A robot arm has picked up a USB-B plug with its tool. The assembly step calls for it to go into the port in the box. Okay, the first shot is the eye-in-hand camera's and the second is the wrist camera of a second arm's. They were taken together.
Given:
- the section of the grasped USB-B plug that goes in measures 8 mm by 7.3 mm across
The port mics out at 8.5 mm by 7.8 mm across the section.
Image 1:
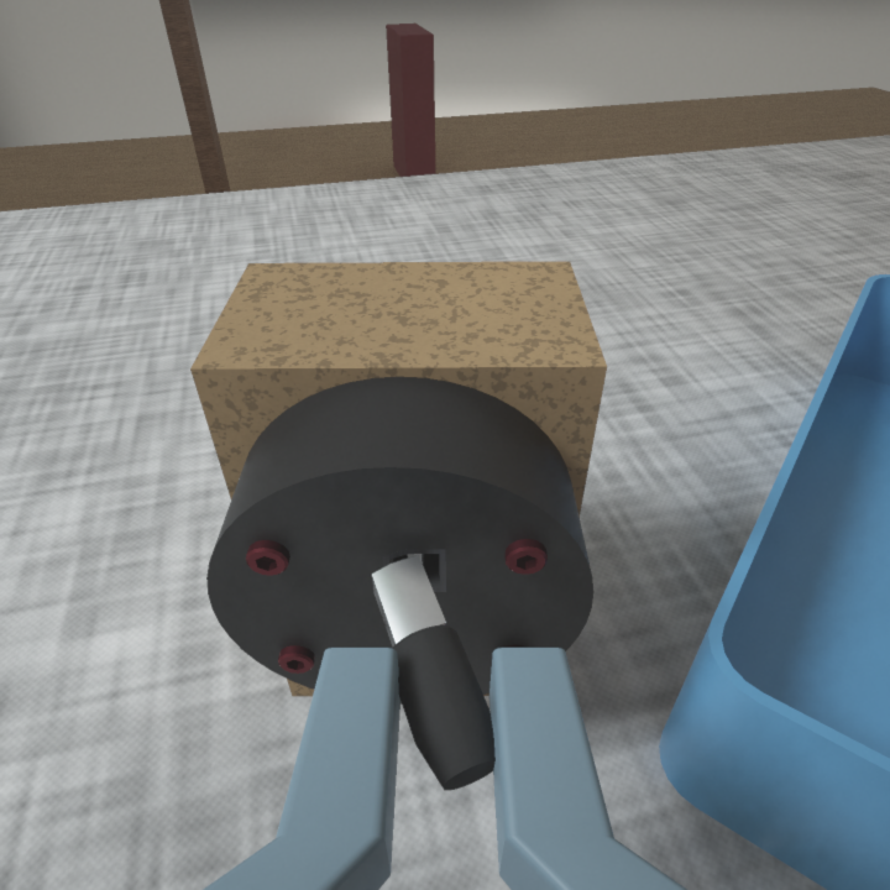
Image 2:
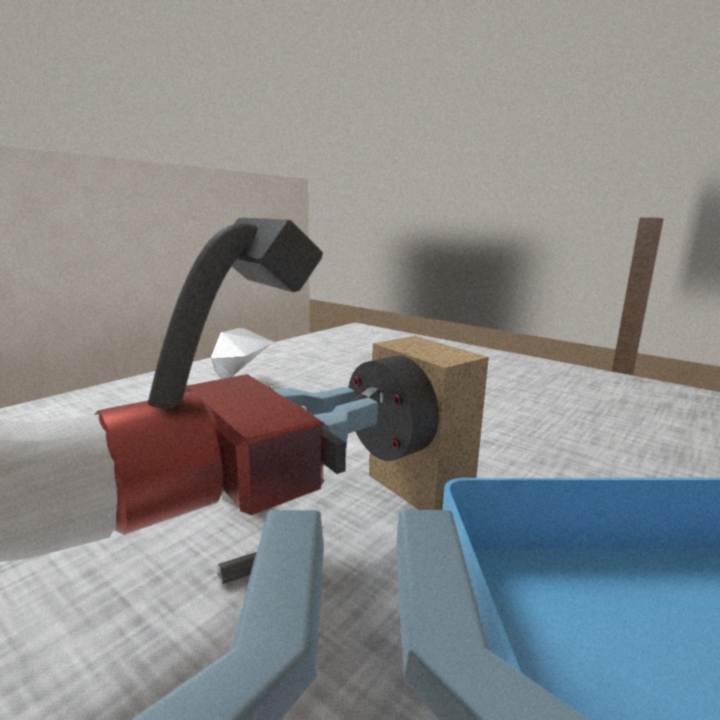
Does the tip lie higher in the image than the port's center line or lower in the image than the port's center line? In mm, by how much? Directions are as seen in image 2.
3.8 mm higher

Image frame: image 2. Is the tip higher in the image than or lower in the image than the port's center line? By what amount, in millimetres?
3.8 mm higher

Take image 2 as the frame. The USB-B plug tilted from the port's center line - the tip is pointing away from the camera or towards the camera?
away

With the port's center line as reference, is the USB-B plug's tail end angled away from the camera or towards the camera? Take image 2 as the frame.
towards

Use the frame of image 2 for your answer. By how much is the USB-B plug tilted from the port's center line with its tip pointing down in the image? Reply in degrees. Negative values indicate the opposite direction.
-17

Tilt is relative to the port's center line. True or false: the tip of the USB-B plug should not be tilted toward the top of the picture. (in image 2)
True

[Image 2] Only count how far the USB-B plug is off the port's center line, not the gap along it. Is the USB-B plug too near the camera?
No

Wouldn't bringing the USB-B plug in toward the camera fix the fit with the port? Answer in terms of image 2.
Yes

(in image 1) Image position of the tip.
(395, 575)

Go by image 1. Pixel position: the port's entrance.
(415, 571)

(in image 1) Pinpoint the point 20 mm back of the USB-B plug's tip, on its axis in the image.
(442, 698)

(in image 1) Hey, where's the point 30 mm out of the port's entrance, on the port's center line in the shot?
(406, 764)

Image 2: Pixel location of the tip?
(373, 393)

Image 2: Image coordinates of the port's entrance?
(380, 397)

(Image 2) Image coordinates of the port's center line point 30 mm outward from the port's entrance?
(340, 408)

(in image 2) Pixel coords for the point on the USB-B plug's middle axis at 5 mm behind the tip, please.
(369, 396)

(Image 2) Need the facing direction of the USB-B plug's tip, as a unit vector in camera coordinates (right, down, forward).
[0.52, -0.37, 0.77]

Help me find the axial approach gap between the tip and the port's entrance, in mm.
3.0

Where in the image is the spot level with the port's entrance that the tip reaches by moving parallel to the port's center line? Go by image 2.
(377, 392)

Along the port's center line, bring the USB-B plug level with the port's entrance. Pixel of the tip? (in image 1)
(396, 559)
